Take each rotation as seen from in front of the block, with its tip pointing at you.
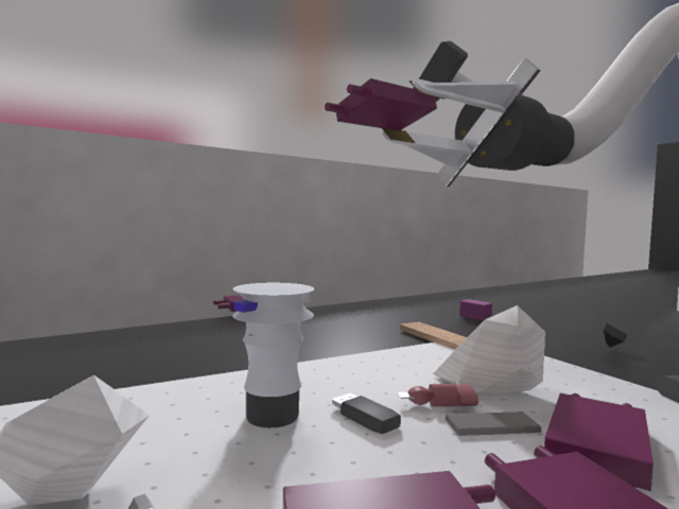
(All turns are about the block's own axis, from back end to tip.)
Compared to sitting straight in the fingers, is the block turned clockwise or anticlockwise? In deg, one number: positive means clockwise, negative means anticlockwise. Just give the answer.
29.3

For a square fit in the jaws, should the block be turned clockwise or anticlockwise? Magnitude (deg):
Anticlockwise, 29.3 deg
